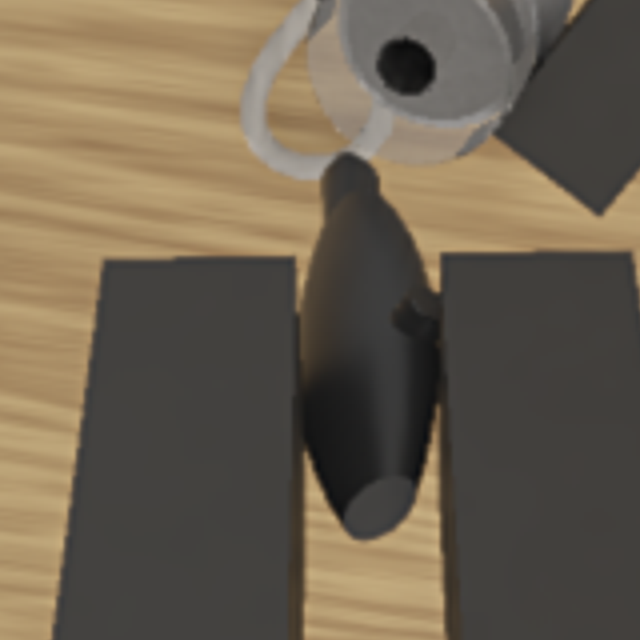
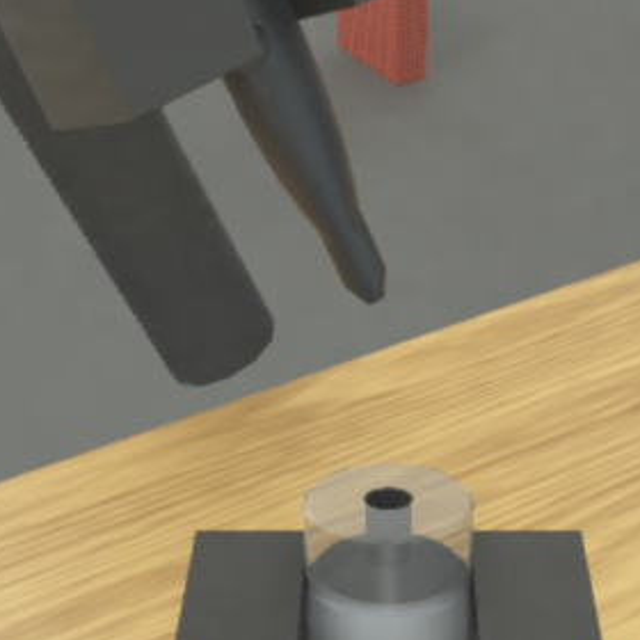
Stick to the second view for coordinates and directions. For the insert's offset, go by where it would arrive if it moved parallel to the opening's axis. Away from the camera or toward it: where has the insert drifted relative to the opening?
Toward it
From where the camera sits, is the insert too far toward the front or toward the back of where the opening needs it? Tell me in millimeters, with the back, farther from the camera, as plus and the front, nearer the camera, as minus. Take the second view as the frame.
-1.4 mm
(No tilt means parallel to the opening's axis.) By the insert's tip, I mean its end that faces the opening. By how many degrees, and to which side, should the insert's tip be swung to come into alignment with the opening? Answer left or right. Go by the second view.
24 degrees, left
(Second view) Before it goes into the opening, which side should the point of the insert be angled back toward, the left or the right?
It should be angled back toward the left.
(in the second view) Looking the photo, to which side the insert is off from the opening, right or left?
Left
